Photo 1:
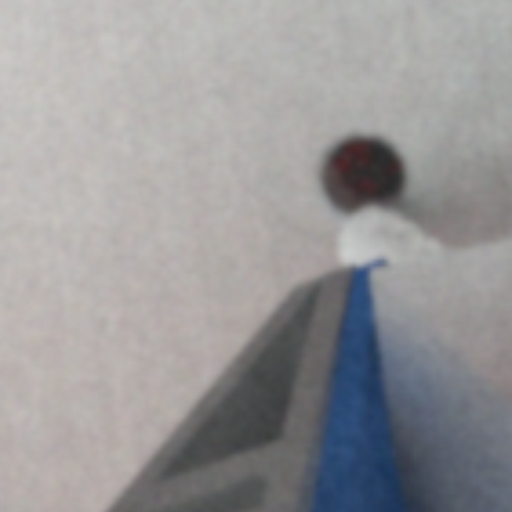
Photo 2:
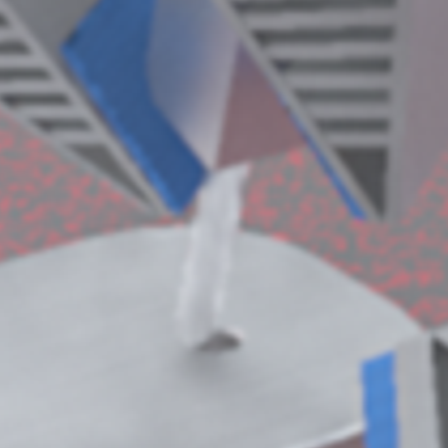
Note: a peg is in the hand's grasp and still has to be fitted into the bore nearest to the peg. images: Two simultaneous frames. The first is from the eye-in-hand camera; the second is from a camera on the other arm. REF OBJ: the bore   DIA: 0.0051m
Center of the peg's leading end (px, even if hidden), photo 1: (365, 232)
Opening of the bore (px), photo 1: (363, 179)
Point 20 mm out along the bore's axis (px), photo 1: (312, 266)
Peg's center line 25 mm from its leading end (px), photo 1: (486, 339)
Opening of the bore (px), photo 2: (218, 339)
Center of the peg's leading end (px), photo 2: (192, 343)
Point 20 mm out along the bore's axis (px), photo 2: (212, 173)
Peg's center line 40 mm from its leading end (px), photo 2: (247, 59)
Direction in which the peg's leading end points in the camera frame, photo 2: [-0.15, 0.76, 0.64]
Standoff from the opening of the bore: 0.4 mm
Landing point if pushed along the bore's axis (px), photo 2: (192, 346)
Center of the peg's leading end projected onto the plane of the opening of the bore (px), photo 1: (365, 231)
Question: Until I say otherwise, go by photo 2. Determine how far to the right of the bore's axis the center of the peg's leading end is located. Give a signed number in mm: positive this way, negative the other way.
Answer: -2.9
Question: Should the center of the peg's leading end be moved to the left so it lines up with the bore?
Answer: No
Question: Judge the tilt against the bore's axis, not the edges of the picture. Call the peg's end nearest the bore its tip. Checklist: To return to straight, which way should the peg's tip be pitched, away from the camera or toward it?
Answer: The tip should be pitched 18° toward the camera.
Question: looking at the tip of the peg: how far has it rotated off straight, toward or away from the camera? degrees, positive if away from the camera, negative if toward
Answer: +18°
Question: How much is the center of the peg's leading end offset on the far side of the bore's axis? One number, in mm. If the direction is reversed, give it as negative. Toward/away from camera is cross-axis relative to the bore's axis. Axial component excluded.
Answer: -1.4
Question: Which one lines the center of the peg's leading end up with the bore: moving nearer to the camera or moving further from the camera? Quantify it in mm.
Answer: Further, 1.4 mm
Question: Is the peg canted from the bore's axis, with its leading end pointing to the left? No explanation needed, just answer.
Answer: Yes
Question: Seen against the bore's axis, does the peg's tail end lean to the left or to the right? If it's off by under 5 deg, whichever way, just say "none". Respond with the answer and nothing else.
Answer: Right
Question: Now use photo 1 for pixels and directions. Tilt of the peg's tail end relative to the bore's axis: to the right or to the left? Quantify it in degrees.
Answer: Right, 20 deg
